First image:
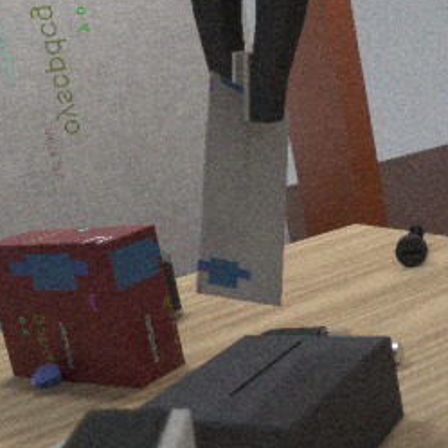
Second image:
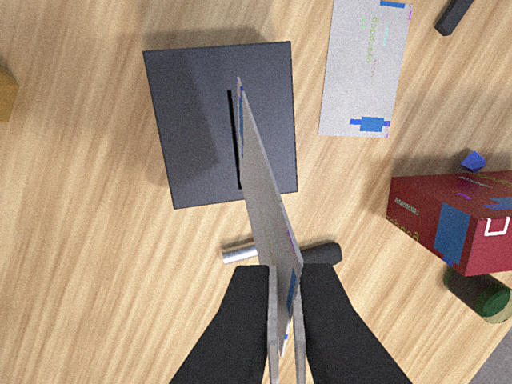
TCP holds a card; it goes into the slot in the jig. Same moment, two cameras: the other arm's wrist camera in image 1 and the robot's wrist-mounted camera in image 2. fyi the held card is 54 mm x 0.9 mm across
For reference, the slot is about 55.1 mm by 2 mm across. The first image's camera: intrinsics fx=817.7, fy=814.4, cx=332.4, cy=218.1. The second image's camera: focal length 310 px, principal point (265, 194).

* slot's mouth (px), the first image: (268, 366)
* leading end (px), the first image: (241, 300)
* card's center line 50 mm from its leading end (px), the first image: (247, 176)
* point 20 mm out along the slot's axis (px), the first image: (258, 320)
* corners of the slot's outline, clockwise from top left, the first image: (228, 394), (298, 341), (302, 341), (232, 395)
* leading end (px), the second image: (239, 135)
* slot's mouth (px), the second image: (235, 142)
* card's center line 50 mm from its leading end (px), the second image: (261, 217)
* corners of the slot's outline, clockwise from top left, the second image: (227, 90), (231, 90), (242, 188), (238, 188)
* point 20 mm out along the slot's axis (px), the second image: (238, 149)
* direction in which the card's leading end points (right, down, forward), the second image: [-0.21, -0.69, 0.69]
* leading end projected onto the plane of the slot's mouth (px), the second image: (233, 126)
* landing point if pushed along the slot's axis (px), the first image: (256, 374)
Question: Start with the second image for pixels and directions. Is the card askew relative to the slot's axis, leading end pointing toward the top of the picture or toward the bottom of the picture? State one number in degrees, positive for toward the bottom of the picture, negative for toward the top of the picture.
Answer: -25
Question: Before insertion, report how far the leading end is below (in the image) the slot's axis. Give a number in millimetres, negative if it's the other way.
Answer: -8.5
